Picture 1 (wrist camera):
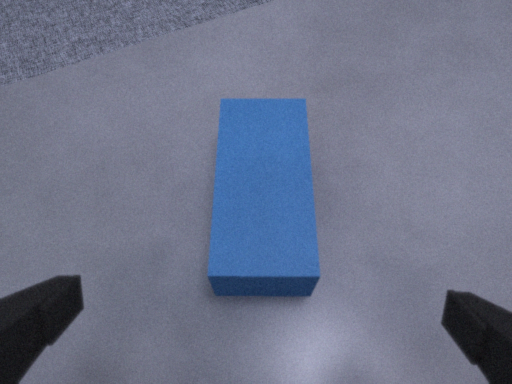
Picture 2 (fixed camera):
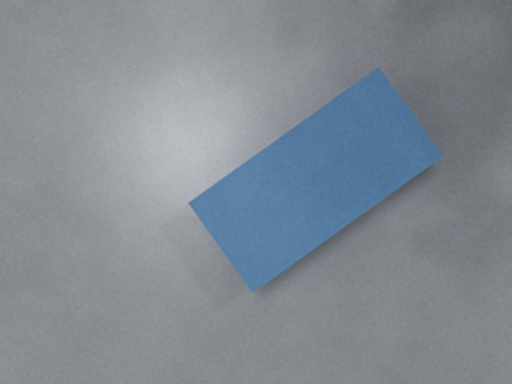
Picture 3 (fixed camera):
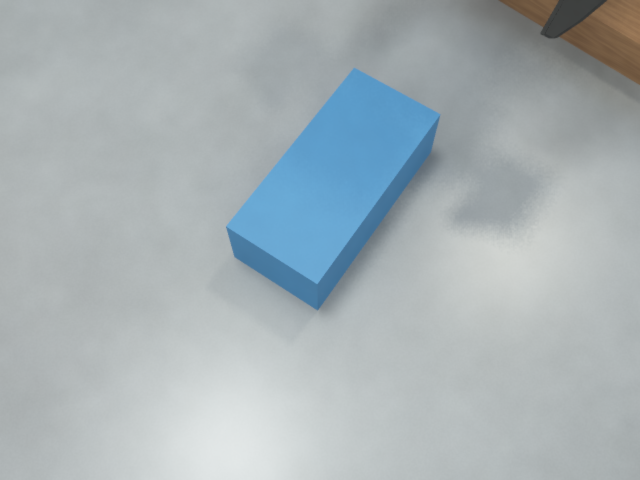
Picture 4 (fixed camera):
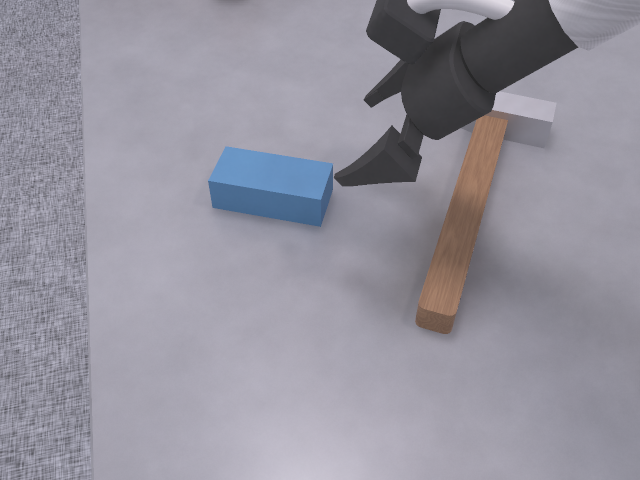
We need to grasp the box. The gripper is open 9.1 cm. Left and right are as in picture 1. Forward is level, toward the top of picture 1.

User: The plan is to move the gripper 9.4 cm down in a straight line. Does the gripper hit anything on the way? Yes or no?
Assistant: Yes
